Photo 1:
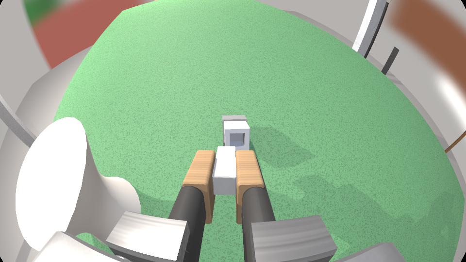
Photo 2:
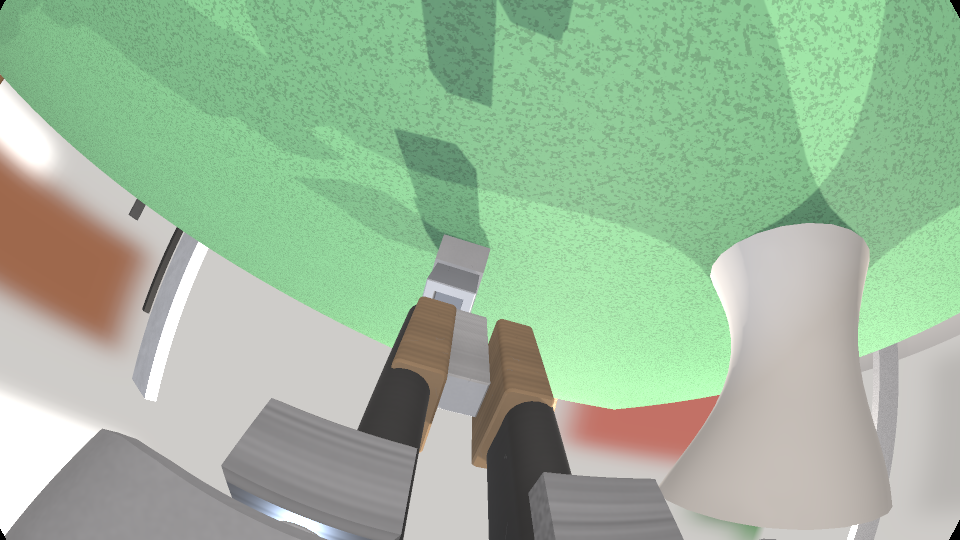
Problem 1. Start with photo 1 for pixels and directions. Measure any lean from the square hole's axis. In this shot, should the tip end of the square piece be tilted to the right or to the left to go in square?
It should be tilted to the left.
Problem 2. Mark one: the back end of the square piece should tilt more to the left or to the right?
right
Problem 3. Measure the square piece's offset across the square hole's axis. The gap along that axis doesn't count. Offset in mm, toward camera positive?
-2 mm
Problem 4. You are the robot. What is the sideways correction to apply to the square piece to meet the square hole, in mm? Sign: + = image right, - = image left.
+9 mm
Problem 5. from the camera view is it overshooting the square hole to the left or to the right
to the left
